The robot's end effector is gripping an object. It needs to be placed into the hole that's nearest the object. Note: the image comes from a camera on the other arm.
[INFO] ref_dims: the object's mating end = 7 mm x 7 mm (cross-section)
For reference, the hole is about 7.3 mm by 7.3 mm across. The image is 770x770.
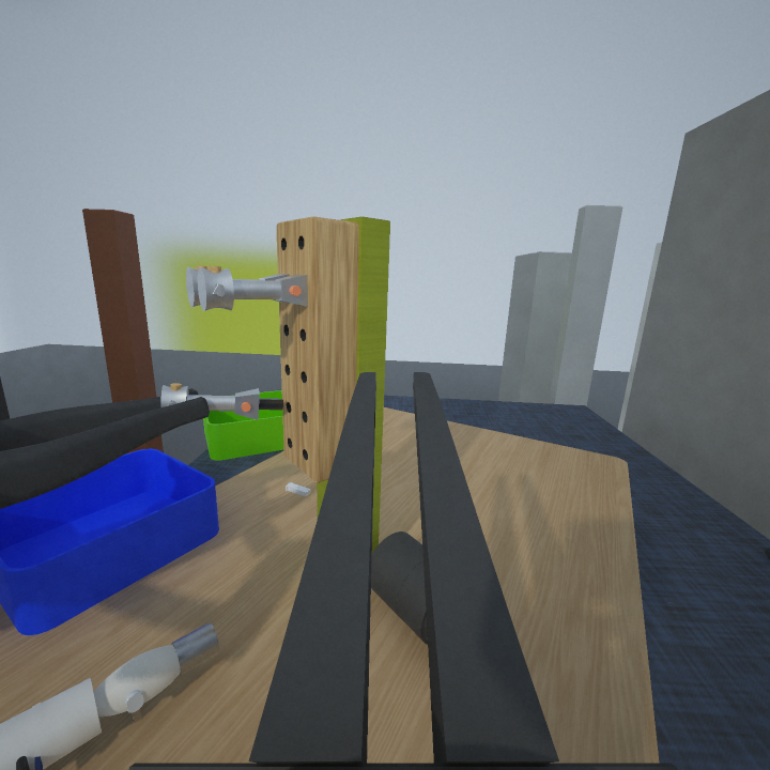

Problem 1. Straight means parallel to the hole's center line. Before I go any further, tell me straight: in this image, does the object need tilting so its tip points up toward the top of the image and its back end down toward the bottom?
Yes
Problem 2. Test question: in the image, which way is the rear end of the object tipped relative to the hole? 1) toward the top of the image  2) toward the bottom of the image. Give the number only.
1
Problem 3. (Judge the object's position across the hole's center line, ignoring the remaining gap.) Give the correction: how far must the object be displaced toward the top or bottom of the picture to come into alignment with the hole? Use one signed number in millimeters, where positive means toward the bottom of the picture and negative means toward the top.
+2.8 mm
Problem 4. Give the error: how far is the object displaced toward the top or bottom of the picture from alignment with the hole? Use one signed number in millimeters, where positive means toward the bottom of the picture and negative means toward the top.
-2.8 mm
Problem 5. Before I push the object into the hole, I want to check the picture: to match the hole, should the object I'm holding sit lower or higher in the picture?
lower
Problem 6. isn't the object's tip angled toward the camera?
yes
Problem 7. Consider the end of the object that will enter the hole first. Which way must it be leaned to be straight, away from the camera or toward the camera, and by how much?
Away from the camera, 16°
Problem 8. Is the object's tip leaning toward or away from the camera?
It's leaning toward the camera.
